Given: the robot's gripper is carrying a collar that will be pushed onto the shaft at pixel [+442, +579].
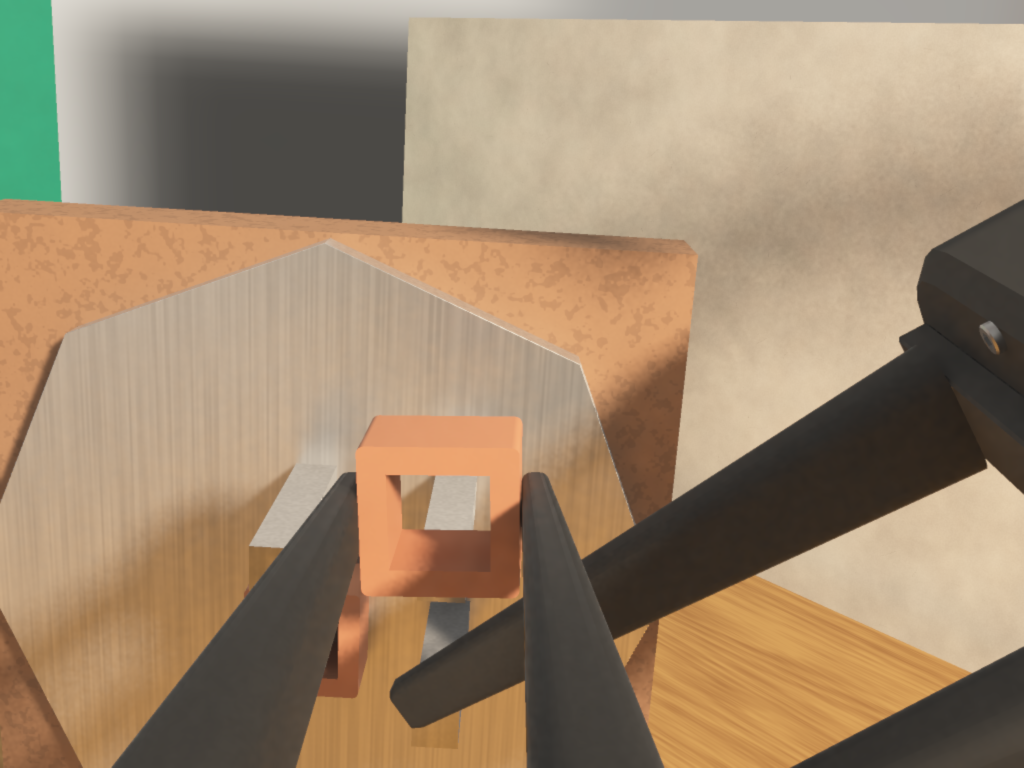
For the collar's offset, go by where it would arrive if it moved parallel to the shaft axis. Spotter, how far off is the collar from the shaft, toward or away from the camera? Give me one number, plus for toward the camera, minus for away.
+22.8 mm
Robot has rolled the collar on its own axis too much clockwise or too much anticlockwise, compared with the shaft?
anticlockwise
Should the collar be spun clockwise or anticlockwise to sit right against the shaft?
clockwise
